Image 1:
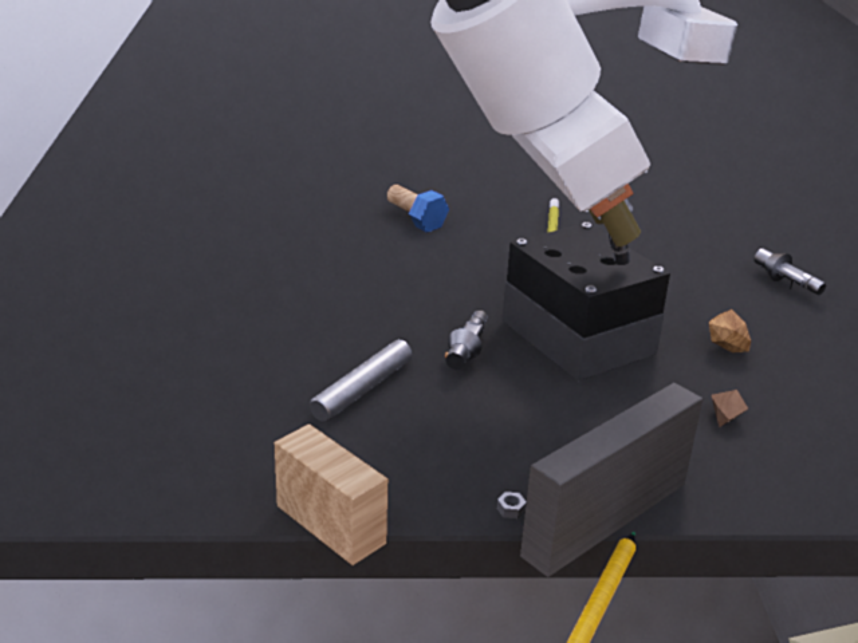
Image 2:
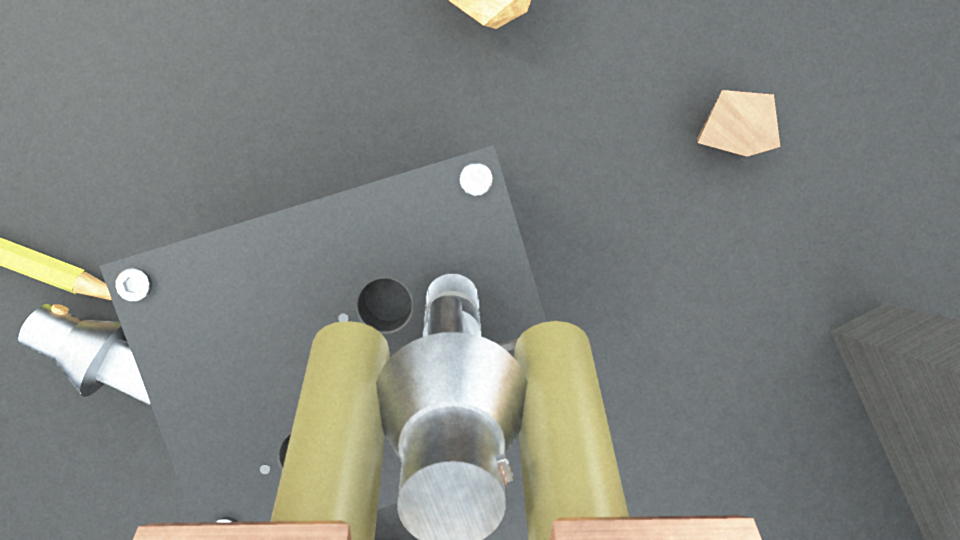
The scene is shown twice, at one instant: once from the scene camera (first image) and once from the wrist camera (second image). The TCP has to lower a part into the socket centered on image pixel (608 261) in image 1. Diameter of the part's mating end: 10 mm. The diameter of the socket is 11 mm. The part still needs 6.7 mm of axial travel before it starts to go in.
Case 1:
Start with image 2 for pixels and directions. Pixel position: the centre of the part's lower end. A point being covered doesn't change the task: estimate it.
(452, 296)
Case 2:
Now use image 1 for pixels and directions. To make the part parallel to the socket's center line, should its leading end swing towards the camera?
Yes
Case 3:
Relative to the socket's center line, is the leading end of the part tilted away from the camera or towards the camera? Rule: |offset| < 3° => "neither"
Away
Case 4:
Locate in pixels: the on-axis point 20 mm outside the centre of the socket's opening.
(612, 232)
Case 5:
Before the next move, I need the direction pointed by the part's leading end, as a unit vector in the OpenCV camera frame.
[0.24, 0.80, 0.55]
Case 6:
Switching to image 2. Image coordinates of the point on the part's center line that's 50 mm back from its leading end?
(451, 461)
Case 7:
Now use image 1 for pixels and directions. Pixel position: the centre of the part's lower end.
(622, 261)
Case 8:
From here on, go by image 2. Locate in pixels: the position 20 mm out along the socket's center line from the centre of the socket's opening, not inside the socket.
(374, 322)
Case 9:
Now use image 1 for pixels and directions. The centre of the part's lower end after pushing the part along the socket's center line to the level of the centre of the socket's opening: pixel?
(621, 270)
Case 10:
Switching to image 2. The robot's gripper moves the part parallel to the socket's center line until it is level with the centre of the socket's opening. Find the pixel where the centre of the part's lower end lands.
(451, 292)
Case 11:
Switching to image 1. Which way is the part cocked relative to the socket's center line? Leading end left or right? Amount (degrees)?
Right, 15°
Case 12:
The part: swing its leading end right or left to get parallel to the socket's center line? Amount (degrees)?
Left, 15°
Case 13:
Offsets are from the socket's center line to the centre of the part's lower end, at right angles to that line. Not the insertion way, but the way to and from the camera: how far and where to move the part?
11.0 mm farther from the camera
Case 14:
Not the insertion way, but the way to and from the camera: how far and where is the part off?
11.0 mm too close to the camera
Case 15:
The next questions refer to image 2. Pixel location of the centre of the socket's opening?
(384, 305)
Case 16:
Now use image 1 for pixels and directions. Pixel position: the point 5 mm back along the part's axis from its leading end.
(621, 254)
